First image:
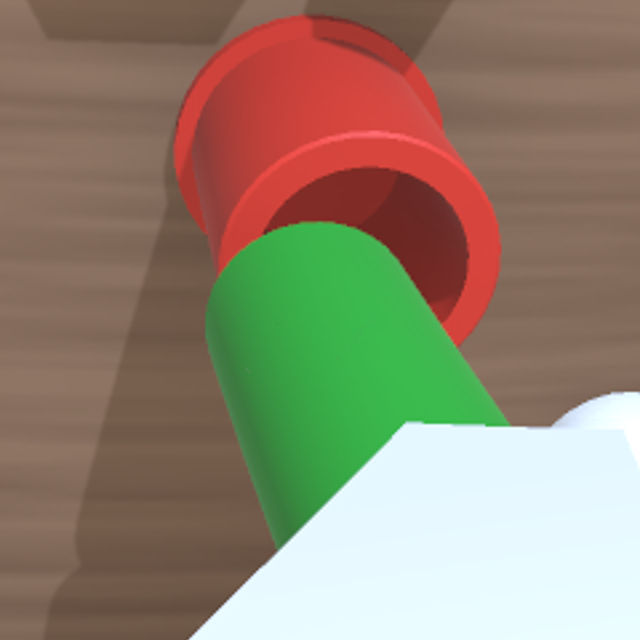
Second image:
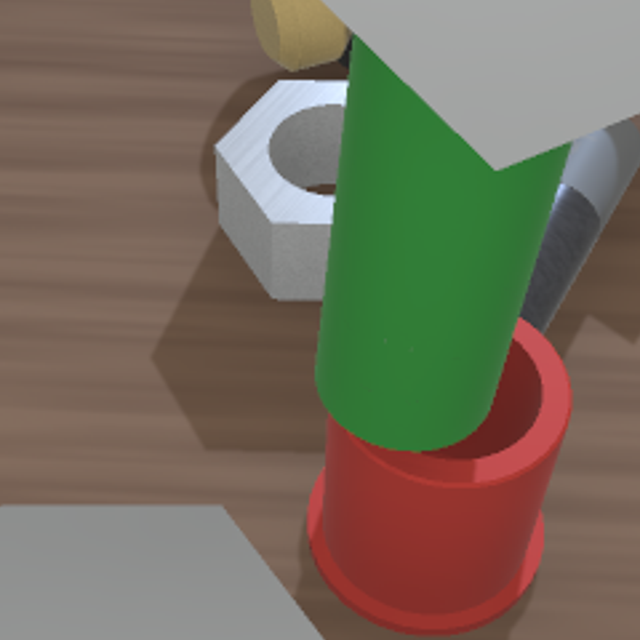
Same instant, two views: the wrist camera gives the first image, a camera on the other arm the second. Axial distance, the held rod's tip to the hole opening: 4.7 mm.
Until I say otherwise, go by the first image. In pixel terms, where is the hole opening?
x=363, y=268

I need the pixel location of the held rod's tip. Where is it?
x=310, y=320

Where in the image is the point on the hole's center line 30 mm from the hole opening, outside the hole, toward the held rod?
x=444, y=440

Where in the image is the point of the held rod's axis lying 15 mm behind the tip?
x=351, y=402

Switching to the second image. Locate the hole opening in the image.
x=450, y=383

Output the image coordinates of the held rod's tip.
x=404, y=377

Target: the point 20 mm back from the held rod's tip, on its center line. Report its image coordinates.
x=431, y=247

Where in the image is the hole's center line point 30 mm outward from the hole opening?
x=486, y=190

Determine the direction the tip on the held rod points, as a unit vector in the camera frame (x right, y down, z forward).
[-0.06, 0.63, 0.78]

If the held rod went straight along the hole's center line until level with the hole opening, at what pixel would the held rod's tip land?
x=401, y=403

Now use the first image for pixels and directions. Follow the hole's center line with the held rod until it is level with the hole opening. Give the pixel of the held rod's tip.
x=302, y=297

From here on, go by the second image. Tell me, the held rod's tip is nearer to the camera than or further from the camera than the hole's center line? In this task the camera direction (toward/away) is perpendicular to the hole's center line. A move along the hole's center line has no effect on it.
Nearer

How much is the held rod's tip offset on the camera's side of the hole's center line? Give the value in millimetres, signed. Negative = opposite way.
+4

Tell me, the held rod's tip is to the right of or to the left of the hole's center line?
Left

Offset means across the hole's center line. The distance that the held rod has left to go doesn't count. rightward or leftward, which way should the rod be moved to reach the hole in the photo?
rightward

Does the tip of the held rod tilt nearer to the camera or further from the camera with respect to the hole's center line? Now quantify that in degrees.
1.7° nearer

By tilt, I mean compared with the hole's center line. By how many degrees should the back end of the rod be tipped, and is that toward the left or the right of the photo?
2.6°, toward the left.
